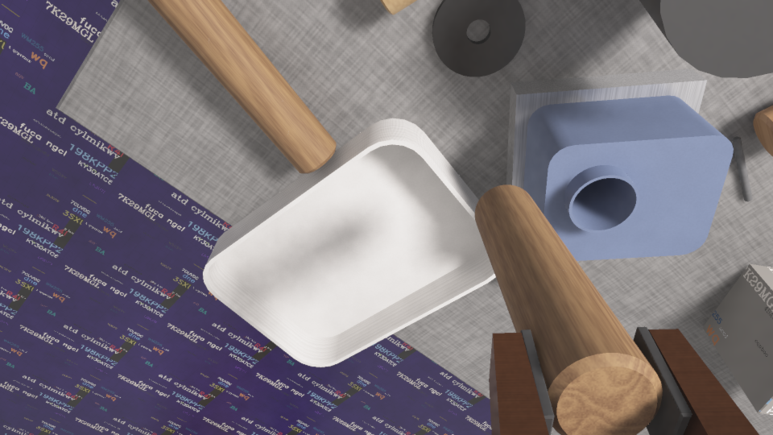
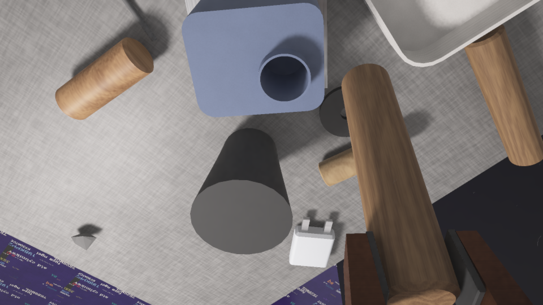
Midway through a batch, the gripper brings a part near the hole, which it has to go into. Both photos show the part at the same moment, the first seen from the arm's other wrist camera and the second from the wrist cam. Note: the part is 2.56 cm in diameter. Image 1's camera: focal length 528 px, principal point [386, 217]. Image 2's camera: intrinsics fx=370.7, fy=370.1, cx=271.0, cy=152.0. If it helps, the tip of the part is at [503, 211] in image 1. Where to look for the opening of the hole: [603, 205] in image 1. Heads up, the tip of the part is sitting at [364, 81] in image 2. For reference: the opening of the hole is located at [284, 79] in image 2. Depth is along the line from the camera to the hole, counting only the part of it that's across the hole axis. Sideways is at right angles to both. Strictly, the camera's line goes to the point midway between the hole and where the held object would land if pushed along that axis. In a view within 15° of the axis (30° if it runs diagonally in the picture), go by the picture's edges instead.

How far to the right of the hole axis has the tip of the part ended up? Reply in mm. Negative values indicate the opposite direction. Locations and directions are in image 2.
42.3
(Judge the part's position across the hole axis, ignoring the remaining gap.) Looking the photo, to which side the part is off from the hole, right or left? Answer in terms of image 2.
Right
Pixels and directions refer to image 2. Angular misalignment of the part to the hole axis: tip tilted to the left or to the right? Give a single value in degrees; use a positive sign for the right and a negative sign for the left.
4
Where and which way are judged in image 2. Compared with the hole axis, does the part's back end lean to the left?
Yes
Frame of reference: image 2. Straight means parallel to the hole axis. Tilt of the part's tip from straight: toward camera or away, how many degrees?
Toward, 12°
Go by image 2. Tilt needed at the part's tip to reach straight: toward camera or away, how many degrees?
Away, 12°
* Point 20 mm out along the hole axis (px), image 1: [619, 231]
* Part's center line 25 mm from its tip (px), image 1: [516, 234]
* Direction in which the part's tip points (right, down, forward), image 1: [0.02, -0.37, 0.93]
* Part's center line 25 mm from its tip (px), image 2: [372, 111]
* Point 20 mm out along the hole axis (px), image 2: [284, 95]
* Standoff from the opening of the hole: 4.4 mm
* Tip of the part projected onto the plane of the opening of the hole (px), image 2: [363, 78]
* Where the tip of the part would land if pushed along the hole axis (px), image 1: [502, 206]
